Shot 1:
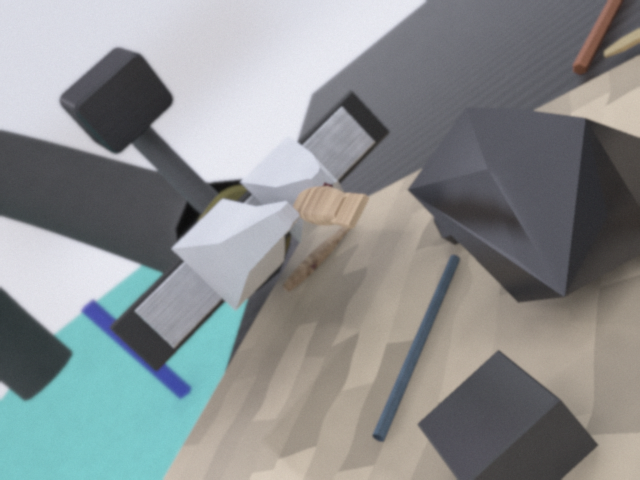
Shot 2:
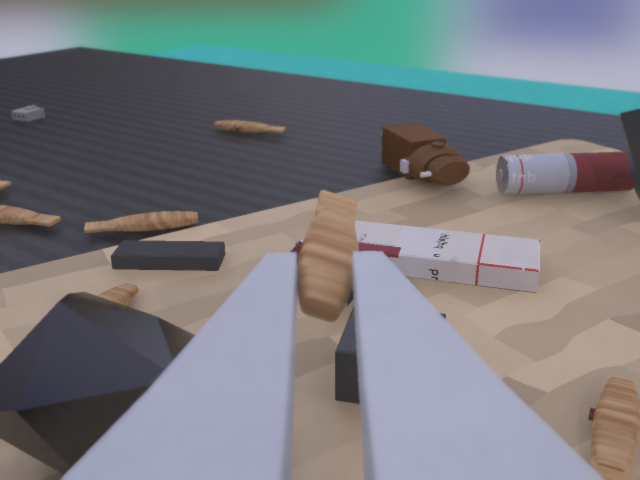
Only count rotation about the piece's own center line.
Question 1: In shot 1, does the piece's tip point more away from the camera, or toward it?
toward

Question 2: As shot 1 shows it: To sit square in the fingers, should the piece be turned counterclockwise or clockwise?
clockwise

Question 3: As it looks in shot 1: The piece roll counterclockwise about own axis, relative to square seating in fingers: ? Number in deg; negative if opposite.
19
